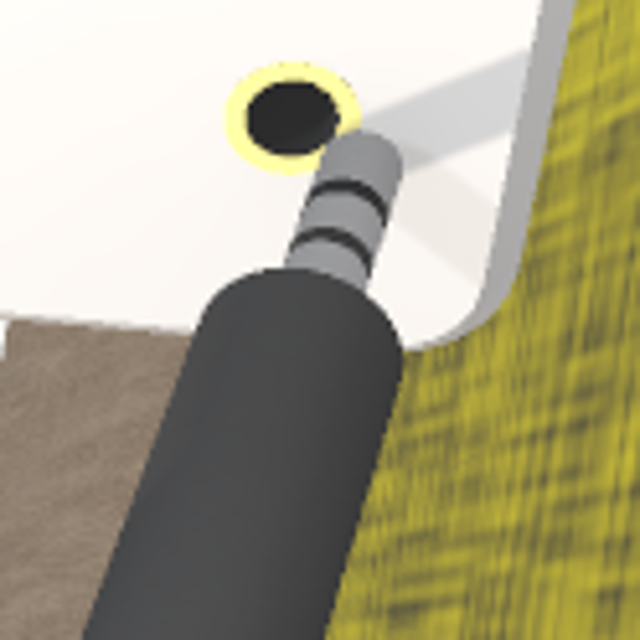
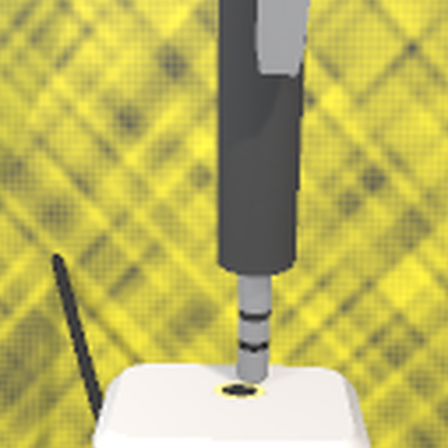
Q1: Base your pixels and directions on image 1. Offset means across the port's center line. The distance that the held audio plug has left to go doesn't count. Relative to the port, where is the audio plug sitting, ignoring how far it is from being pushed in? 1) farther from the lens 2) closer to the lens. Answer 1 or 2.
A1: 1

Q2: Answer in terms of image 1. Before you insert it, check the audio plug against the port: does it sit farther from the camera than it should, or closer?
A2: Farther

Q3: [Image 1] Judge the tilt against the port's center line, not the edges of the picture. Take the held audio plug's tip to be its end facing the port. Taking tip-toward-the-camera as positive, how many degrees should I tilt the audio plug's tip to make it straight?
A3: 2 degrees

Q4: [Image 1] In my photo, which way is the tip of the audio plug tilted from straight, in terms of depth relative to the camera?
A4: Away from the camera

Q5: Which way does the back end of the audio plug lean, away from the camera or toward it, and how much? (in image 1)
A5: Toward the camera, 2 degrees.

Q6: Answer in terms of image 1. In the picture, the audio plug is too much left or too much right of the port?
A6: Too much right

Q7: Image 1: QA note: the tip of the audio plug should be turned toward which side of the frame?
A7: Left

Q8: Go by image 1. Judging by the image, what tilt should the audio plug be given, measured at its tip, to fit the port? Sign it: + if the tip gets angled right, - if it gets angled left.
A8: -11°
